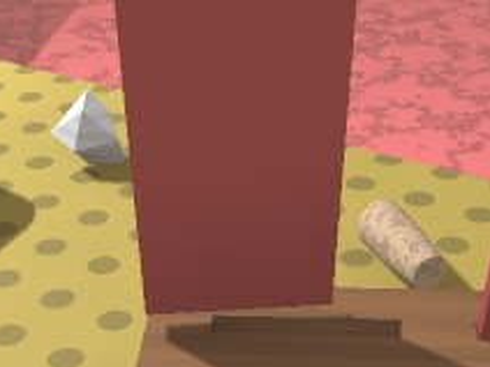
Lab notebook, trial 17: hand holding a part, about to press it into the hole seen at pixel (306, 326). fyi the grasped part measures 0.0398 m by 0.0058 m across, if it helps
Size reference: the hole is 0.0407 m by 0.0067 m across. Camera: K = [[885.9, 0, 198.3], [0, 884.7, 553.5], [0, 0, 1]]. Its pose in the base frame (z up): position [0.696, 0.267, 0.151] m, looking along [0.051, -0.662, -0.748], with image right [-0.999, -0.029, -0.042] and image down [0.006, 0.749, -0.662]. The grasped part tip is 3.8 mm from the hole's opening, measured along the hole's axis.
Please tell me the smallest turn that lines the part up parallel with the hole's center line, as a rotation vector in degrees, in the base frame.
[0, 0, 0]
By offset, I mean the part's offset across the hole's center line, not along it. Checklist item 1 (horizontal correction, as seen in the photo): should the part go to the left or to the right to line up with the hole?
Right
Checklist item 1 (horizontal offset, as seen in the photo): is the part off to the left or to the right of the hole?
Left
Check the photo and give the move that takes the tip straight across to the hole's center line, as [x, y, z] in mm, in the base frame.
[-14.6, 3.7, 0.0]
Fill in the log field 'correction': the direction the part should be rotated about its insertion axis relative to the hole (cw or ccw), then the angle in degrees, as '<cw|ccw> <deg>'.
cw 8
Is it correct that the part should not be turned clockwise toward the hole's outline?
No
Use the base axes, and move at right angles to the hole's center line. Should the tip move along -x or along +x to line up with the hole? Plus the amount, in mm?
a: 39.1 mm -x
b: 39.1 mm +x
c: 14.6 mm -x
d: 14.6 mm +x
c
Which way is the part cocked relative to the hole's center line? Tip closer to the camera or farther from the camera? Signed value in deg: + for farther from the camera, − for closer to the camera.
0
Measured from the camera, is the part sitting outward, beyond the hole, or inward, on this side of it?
Outward
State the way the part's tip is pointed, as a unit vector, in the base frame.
[0.00, 0.00, -1.00]
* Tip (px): [237, 302]
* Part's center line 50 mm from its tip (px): [235, 49]
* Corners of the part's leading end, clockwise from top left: [145, 300], [328, 290], [332, 304], [145, 315]
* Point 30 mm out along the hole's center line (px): [313, 191]
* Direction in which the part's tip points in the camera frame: [0.04, 0.66, 0.75]
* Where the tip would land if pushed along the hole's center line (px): [238, 317]
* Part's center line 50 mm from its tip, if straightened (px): [235, 49]
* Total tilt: 0°
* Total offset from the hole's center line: 15.0 mm
